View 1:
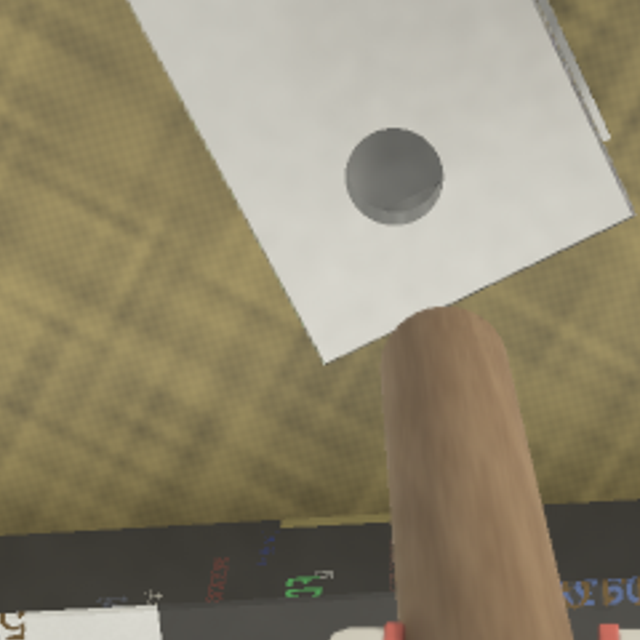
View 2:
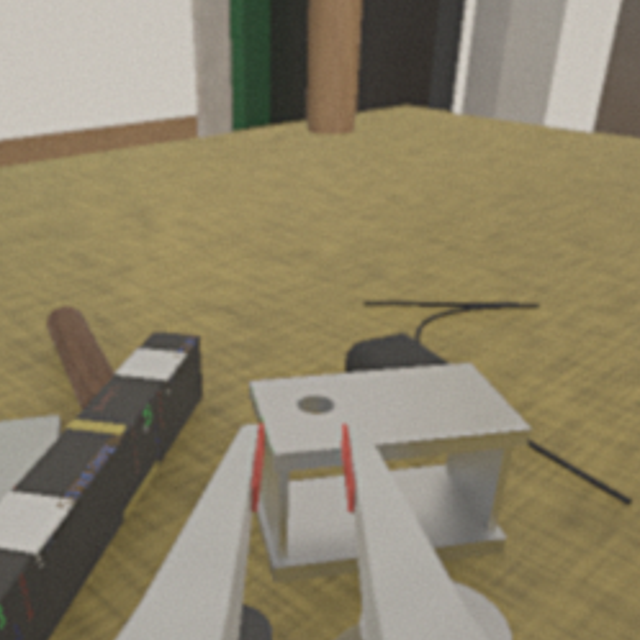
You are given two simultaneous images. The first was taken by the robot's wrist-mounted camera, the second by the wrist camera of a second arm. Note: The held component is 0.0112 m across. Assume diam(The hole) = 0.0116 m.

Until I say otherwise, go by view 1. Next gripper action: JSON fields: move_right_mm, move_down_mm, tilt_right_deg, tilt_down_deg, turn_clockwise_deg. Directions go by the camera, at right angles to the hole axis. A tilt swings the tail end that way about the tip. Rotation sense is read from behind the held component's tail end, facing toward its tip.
{"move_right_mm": -5.3, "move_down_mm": 2.3, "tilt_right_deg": -2, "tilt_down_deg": 0, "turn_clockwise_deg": 0}
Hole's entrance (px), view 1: [394, 177]
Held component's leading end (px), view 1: [444, 368]
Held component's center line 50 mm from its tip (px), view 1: [480, 605]
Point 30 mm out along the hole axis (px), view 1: [391, 246]
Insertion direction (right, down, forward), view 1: [-0.01, -0.44, 0.90]
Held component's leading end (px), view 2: [330, 129]
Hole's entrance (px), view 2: [315, 404]
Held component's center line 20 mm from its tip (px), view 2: [334, 32]
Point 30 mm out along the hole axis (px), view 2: [319, 310]
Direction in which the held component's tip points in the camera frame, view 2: [0.00, 0.82, 0.57]
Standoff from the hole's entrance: 77 mm
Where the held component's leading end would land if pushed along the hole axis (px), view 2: [319, 414]
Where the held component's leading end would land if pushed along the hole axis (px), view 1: [438, 157]

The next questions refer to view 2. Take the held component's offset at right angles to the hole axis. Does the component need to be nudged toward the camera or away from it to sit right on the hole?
Away from it
